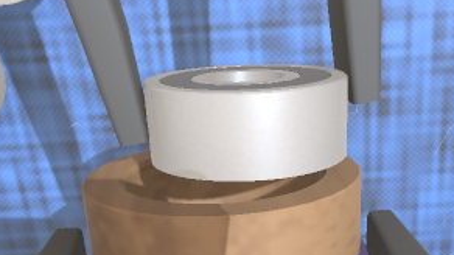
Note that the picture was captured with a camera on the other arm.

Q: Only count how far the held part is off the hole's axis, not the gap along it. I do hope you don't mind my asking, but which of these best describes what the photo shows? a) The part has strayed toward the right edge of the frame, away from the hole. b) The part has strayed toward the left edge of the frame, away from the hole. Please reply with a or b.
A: a

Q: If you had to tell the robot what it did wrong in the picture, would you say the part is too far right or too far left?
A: I'd say it's too far right.
